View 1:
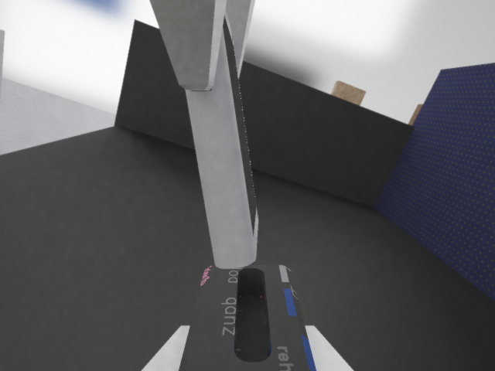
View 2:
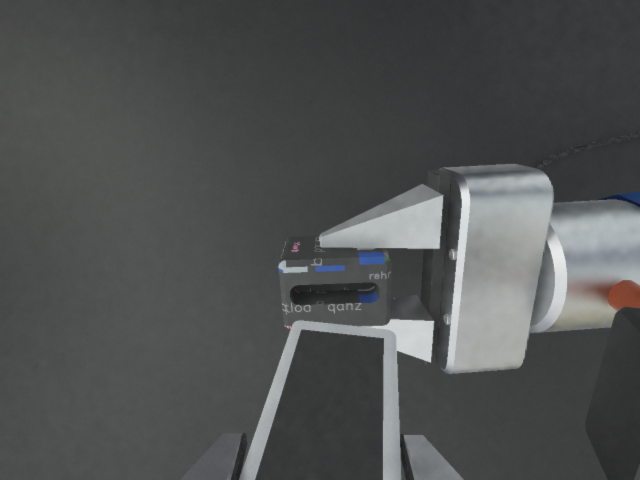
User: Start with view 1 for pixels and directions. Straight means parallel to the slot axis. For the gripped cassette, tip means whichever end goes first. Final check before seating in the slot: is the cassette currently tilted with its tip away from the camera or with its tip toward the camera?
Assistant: It is tilted with its tip 10° toward the camera.
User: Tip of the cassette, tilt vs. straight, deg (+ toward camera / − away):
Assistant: 10°
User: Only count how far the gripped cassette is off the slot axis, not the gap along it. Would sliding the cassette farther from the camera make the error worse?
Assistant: No
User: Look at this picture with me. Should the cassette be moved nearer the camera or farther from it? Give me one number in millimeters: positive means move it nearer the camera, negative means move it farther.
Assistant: -2.3 mm
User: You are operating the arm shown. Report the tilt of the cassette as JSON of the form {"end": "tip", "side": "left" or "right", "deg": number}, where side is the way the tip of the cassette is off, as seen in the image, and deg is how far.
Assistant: {"end": "tip", "side": "right", "deg": 8}
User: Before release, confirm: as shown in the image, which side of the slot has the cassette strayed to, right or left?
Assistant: Left
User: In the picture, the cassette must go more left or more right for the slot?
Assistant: More right
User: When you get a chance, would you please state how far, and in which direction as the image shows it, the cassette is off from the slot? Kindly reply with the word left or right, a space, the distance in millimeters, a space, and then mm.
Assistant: left 3.4 mm
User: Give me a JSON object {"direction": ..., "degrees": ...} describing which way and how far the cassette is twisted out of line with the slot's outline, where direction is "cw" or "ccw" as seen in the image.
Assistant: {"direction": "cw", "degrees": 3}
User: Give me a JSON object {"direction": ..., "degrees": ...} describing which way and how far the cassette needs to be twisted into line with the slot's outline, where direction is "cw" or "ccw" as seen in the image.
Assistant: {"direction": "ccw", "degrees": 3}
